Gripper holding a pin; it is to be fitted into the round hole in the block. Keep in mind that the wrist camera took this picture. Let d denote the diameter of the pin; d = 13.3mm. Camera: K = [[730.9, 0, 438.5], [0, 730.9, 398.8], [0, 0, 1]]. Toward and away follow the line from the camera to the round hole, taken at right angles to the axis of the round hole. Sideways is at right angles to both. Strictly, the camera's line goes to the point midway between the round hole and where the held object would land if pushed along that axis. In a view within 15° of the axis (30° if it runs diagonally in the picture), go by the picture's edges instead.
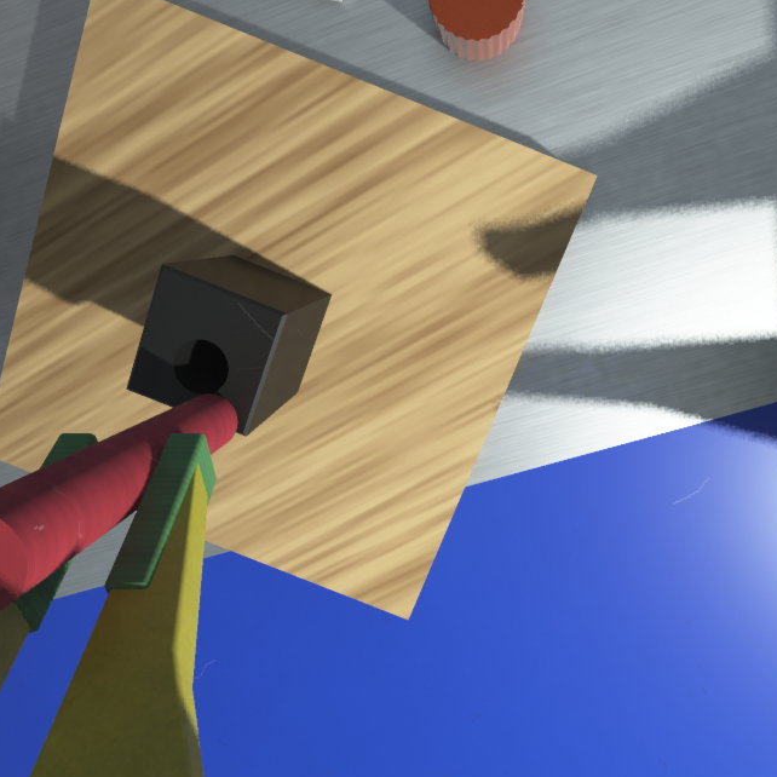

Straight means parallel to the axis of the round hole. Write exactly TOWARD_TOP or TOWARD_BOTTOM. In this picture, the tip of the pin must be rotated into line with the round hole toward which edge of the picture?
TOWARD_TOP
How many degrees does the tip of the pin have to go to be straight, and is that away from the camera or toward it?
6°, toward the camera
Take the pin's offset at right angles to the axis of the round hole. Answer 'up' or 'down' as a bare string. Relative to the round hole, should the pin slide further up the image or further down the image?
up
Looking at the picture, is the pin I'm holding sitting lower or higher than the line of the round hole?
lower
